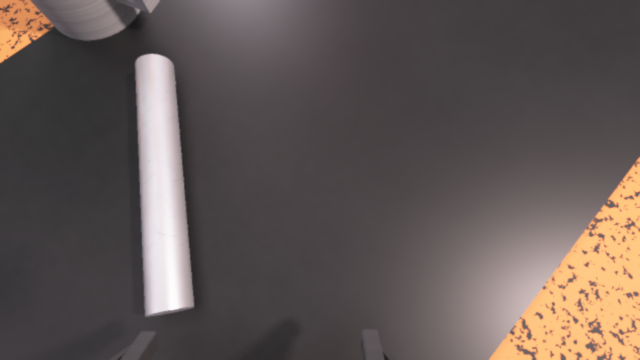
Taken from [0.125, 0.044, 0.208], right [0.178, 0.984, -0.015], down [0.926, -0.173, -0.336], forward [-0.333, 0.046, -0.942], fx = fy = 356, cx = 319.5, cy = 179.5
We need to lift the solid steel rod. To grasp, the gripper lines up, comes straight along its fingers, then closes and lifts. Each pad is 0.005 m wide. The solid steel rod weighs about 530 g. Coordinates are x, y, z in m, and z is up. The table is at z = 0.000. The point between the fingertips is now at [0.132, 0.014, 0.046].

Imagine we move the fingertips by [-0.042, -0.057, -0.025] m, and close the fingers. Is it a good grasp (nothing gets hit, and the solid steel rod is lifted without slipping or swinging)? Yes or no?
No
